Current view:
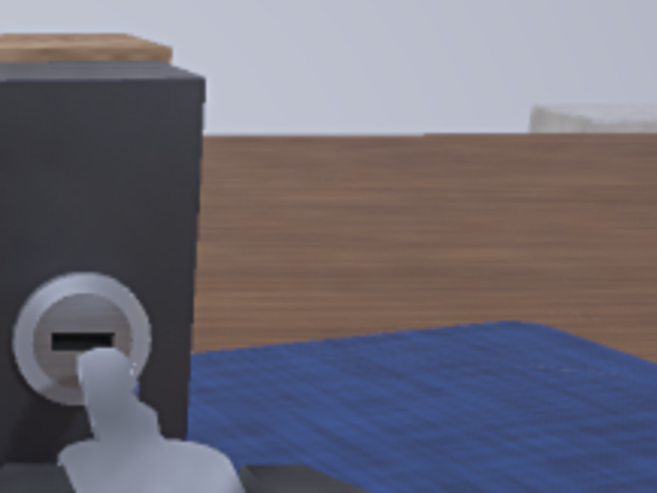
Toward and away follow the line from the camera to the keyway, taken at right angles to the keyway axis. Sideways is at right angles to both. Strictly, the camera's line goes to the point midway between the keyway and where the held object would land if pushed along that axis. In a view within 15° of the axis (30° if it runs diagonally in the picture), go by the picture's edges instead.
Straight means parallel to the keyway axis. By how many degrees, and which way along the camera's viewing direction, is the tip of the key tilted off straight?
2° toward the camera
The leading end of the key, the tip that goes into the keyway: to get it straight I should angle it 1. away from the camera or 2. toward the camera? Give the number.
1
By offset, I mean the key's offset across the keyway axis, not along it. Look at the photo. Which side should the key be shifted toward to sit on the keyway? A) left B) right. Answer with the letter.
A
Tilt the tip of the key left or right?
Left
